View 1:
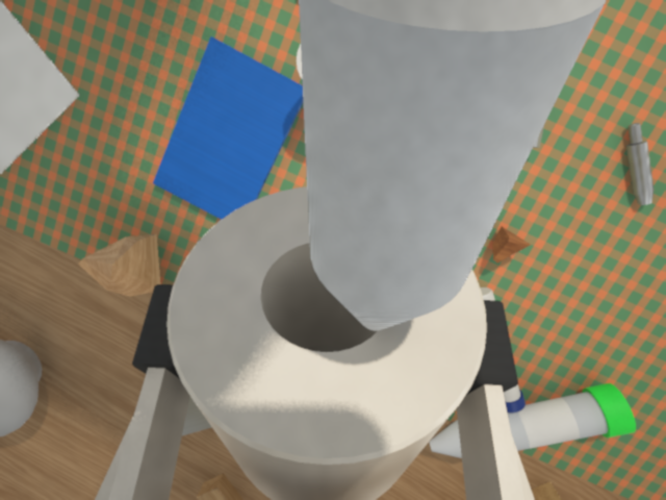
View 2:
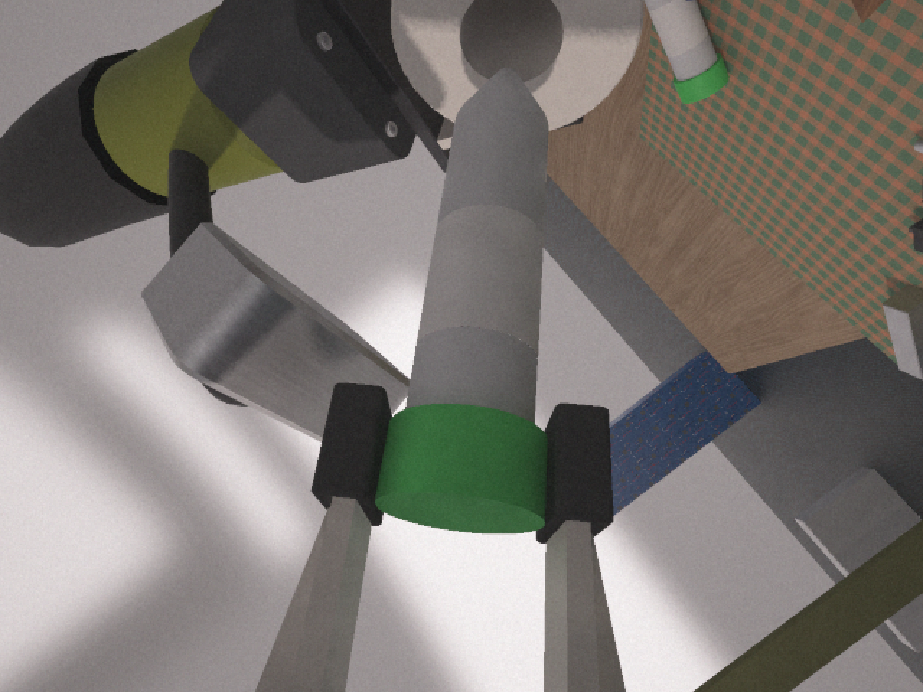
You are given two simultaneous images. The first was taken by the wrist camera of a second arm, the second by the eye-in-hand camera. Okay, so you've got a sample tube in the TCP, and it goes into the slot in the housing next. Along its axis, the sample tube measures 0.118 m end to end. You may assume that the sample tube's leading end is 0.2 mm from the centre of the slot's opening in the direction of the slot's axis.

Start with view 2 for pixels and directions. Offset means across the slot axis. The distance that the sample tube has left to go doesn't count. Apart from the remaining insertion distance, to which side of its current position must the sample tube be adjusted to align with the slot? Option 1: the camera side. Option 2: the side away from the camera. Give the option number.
1
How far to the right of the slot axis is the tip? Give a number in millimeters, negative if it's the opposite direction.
-0.3
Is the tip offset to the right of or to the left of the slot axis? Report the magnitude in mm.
0.3 mm left
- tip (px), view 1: [374, 316]
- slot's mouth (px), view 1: [326, 290]
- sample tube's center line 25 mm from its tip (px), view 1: [391, 233]
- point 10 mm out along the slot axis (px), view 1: [327, 261]
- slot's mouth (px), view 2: [511, 38]
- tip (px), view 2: [506, 77]
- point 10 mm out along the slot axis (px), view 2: [509, 62]
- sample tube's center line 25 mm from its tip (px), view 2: [500, 139]
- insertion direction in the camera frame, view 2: [0.10, -0.86, 0.49]
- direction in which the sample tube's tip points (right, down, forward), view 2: [0.12, -0.86, 0.49]
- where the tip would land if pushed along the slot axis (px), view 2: [506, 77]
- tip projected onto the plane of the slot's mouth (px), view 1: [374, 317]
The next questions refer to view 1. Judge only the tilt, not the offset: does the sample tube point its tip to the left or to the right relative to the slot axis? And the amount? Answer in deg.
0.6 degrees right
